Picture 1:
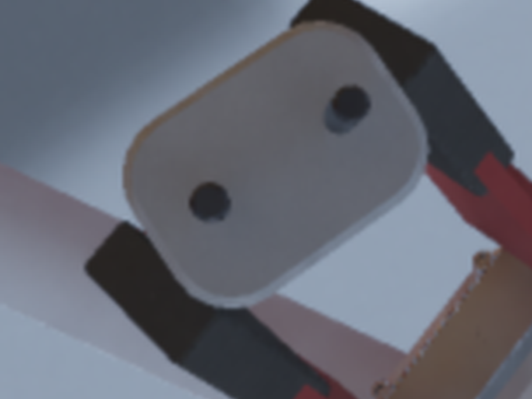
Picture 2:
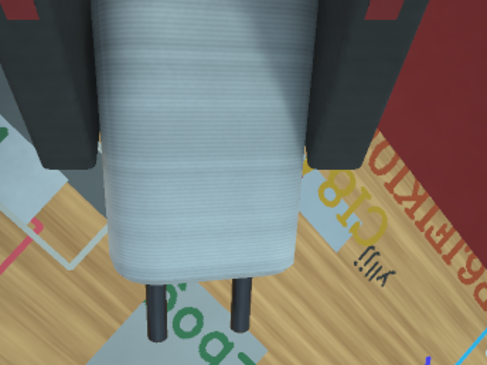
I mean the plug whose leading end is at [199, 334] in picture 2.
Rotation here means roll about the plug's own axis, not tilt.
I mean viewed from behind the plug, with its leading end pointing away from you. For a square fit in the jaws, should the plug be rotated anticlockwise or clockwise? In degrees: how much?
Clockwise, 16°
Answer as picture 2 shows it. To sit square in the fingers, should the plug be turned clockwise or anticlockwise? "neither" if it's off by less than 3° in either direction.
Clockwise
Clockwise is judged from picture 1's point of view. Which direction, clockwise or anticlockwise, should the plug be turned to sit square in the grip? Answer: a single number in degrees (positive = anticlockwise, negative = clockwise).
16
